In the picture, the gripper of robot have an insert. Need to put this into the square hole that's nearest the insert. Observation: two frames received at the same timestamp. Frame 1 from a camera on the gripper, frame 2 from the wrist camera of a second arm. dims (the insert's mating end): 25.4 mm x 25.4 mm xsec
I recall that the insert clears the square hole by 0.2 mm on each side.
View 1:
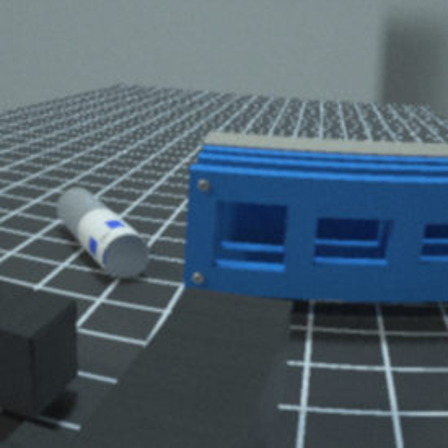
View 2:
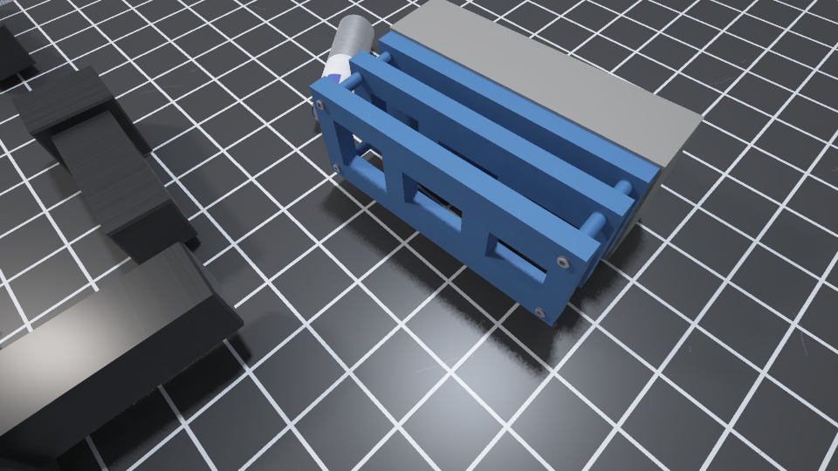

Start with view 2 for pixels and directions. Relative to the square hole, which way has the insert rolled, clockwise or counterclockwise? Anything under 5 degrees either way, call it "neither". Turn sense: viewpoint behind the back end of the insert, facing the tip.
neither
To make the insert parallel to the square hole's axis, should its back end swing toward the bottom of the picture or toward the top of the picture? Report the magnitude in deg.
down, 6 degrees
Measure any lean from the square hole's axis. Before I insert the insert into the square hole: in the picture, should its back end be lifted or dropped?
Dropped
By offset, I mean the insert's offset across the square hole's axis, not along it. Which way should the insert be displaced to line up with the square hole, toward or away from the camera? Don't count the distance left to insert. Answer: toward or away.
toward
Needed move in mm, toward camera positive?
1.6 mm
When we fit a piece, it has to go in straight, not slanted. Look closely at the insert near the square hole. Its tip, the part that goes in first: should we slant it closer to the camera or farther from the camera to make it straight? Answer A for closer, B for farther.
B
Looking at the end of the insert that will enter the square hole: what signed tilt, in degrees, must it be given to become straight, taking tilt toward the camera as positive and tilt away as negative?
-7°
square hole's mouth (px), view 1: (250, 237)
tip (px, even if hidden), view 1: (238, 337)
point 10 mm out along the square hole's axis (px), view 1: (249, 246)
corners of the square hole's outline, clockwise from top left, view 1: (216, 200), (290, 205), (284, 272), (212, 267)
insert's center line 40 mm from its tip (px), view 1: (192, 430)
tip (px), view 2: (214, 283)
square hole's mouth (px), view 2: (360, 158)
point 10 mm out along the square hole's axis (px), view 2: (342, 173)
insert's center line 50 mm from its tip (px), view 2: (67, 380)
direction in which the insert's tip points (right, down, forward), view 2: [0.77, -0.56, 0.31]
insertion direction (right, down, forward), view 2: [0.66, -0.64, 0.40]
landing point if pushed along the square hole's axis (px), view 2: (362, 163)
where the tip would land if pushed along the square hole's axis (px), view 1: (251, 243)
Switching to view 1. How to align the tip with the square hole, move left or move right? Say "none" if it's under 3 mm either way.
none
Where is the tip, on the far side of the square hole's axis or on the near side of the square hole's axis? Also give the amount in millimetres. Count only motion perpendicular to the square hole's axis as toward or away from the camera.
far side, 2.4 mm
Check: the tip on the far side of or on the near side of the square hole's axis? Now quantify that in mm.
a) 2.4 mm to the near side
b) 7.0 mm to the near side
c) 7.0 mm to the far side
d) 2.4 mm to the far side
d
